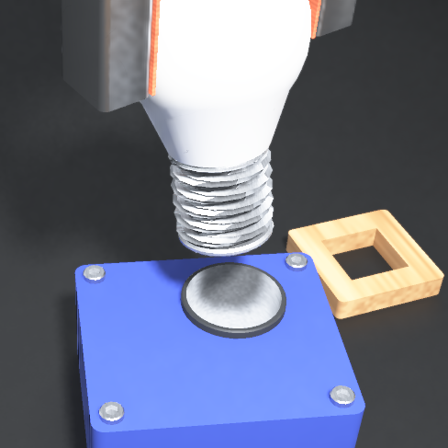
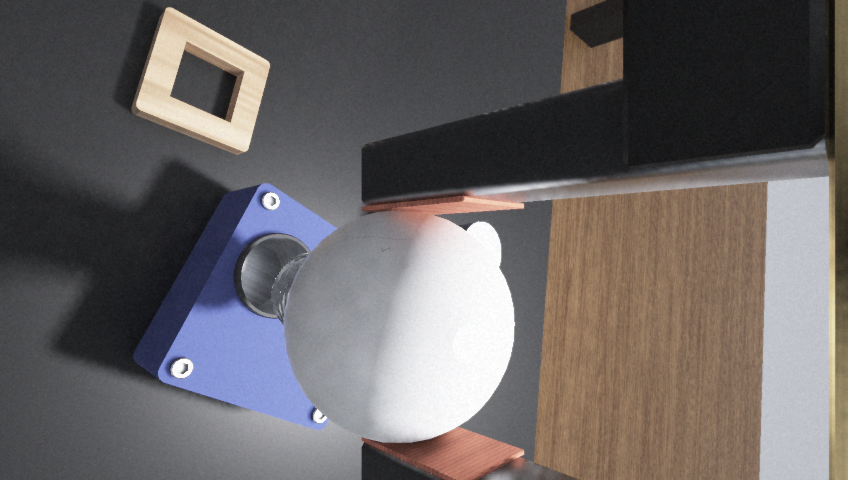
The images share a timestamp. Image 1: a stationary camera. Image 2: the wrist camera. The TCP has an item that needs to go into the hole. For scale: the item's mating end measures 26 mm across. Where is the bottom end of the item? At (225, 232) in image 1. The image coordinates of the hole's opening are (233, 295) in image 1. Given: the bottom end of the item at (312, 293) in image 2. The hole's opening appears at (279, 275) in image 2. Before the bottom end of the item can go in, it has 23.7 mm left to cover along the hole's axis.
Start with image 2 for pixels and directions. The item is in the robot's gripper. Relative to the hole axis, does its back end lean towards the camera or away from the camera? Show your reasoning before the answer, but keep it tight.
Leading end at (312, 293)
50 mm back along its center line: (389, 318)
If it were straight, that would be at (423, 307)
The difference has a component of 30.0 px towards the camera
At about 3.36 px/mm, that's 30.0 / 3.36 = 8.9 mm
Its back end leans asin(8.9 / 50) = 10° that way, so its leading end points away from the camera
=> Towards

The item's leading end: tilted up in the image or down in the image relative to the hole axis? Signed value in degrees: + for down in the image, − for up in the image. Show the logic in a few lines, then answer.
Leading end at (312, 293)
50 mm back along its center line: (389, 318)
If it were straight, that would be at (423, 307)
The difference has a component of 13.5 px down in the image
At about 4.52 px/mm, that's 13.5 / 4.52 = 3.0 mm
Its back end leans asin(3.0 / 50) = 3° that way, so its leading end points up in the image
=> -3
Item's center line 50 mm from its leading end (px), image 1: (211, 50)
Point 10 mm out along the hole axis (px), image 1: (236, 268)
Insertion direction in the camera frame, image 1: [-0.02, 0.72, 0.69]
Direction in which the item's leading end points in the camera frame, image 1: [0.12, 0.80, 0.58]
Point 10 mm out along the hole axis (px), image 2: (293, 276)
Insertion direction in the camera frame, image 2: [-0.69, 0.00, 0.73]
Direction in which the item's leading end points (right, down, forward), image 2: [-0.54, -0.03, 0.84]
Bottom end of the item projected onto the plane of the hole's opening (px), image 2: (277, 289)
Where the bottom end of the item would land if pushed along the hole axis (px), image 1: (218, 299)

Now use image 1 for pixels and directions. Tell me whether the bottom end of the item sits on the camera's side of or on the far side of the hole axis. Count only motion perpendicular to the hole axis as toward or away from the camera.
Camera's side

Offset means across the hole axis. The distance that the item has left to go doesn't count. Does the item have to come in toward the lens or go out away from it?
out
